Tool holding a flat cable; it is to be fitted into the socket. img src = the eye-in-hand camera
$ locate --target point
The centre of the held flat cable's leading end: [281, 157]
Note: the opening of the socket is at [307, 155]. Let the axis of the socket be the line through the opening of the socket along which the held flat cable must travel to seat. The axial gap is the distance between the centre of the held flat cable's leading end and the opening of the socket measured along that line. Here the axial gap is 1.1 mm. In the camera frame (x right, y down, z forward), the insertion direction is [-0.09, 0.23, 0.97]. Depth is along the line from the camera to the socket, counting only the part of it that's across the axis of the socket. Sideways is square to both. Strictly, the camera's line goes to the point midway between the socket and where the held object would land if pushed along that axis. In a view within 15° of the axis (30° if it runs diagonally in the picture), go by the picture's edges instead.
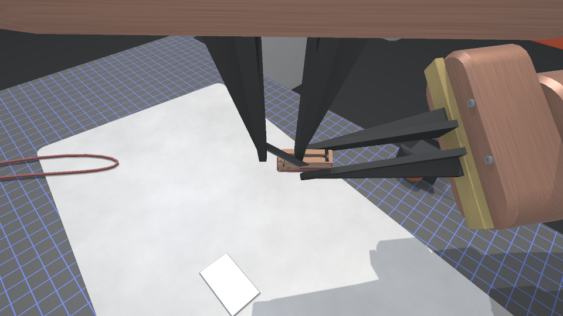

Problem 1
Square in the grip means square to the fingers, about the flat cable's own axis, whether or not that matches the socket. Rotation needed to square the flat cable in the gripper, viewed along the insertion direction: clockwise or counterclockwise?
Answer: Counterclockwise

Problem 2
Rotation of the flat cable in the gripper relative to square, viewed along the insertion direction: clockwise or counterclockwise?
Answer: Clockwise

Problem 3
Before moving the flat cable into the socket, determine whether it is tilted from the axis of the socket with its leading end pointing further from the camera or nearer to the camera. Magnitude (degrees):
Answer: Further, 9°

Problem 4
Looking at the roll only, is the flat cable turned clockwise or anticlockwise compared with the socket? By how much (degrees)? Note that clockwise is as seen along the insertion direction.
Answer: Clockwise, 26°

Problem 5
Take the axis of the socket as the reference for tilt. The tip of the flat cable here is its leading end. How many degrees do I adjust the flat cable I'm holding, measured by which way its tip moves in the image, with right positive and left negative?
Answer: 5°

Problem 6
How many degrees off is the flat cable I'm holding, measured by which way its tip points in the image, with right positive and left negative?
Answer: -5°

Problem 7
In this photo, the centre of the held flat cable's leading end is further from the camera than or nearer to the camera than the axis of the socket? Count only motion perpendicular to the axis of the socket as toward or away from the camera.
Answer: Nearer

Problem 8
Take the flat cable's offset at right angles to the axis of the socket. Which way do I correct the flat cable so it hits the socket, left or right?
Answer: right

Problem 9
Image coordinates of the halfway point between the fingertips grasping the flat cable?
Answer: [280, 155]

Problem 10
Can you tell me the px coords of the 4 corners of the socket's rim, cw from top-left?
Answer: [287, 153], [327, 154], [327, 157], [287, 156]

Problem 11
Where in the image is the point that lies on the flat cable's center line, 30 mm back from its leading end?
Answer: [287, 154]

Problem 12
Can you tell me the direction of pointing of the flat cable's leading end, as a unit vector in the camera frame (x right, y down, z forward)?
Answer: [-0.10, 0.05, 0.99]

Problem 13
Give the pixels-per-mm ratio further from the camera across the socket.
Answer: 1.7

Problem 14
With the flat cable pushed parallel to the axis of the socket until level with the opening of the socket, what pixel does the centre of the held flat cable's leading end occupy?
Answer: [280, 158]

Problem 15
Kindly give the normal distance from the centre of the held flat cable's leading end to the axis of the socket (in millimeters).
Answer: 15.2 mm
